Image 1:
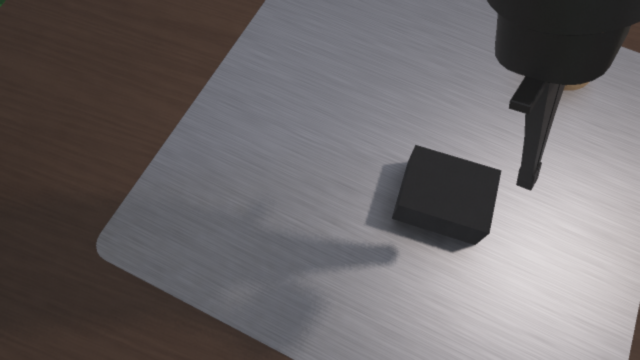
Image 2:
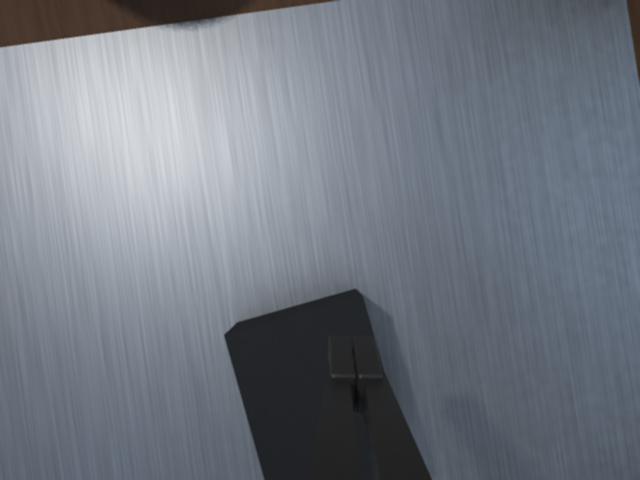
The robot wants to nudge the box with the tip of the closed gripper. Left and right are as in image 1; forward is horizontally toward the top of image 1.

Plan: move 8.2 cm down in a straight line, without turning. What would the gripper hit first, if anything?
The box
